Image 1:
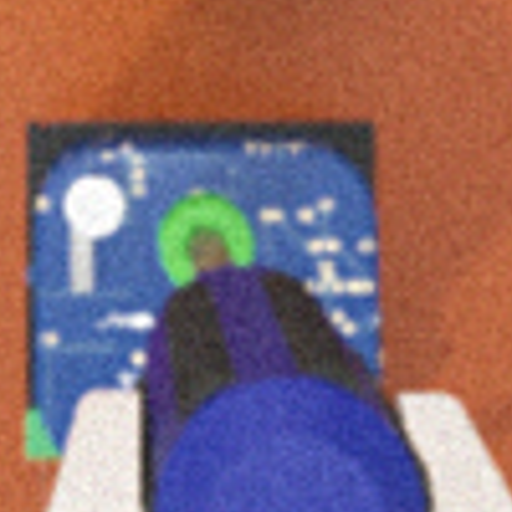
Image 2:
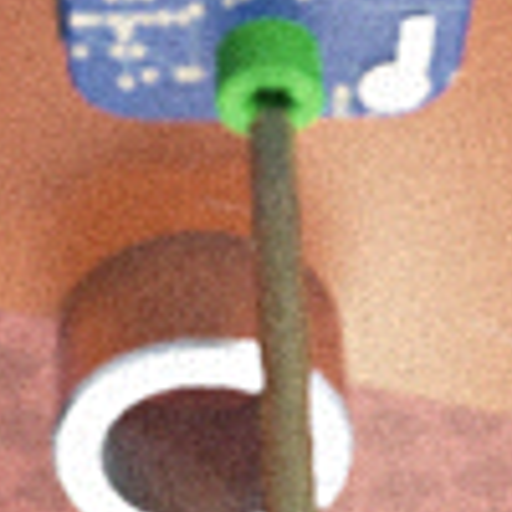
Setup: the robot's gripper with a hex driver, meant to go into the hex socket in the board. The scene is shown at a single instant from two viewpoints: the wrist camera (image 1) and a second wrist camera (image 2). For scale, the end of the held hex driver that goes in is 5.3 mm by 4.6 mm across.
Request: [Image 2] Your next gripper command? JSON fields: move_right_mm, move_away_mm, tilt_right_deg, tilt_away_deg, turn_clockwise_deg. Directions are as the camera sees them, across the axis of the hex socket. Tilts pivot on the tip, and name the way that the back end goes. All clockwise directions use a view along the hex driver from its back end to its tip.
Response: {"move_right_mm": 0.0, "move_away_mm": 0.0, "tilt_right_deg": 0, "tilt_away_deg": 0, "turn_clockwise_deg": 0}
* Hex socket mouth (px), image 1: x=207, y=247
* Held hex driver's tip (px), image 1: x=208, y=250
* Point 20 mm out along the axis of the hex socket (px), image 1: x=215, y=276
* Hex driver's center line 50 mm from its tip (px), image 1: x=233, y=334
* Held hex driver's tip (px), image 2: x=271, y=121
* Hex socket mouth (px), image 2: x=270, y=105
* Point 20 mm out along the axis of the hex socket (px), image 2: x=278, y=252
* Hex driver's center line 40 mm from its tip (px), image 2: x=288, y=440
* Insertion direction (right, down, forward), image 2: [0.01, -0.78, 0.63]
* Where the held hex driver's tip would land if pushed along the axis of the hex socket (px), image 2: x=270, y=105
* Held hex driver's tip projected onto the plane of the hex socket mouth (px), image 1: x=207, y=247
